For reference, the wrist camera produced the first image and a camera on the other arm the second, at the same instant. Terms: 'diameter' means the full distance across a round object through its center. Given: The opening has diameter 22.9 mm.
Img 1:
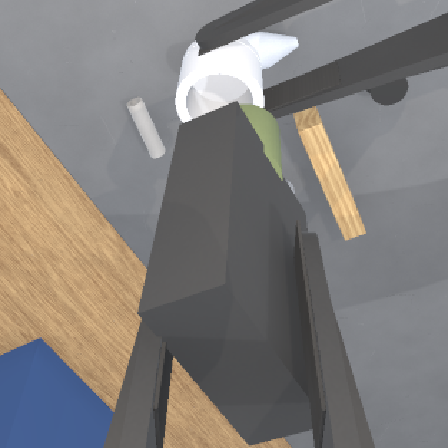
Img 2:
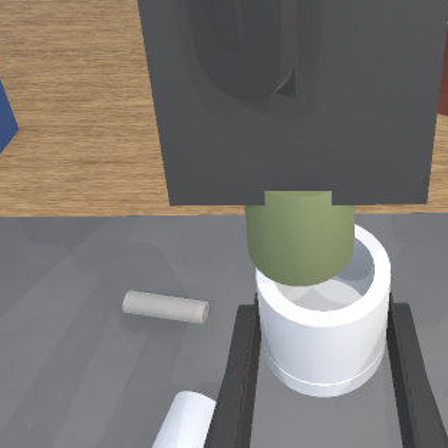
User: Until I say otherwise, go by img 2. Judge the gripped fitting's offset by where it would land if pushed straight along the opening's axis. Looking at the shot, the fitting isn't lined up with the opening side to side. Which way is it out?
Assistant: Left

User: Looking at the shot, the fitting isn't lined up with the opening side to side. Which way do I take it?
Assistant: Right

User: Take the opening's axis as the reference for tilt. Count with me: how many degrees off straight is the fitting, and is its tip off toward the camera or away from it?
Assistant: 2 degrees, toward the camera.

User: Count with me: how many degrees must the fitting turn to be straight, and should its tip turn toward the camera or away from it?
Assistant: 2 degrees, away from the camera.

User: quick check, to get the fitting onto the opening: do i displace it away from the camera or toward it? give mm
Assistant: away from the camera, 7.4 mm

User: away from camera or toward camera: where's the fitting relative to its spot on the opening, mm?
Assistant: toward camera, 7.4 mm

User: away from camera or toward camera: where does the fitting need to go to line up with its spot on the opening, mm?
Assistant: away from camera, 7.4 mm
